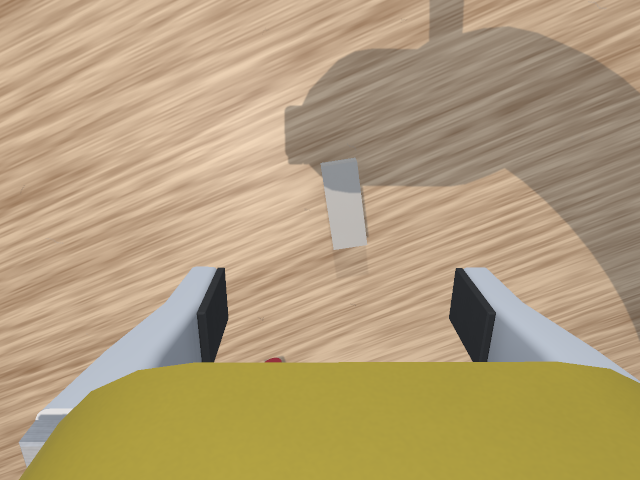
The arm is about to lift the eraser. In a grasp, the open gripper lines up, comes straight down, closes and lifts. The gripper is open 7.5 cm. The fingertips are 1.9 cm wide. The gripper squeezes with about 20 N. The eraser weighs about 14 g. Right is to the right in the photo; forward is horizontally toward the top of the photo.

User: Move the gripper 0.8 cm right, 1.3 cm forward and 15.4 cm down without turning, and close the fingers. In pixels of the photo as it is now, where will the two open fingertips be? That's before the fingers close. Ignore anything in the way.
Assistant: (280, 161) and (396, 162)

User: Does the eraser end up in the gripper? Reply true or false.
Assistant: true

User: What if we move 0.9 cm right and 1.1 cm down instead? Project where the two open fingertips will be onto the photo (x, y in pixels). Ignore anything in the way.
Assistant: (257, 278) and (467, 278)

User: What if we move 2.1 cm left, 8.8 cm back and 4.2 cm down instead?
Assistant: (212, 411) and (364, 410)
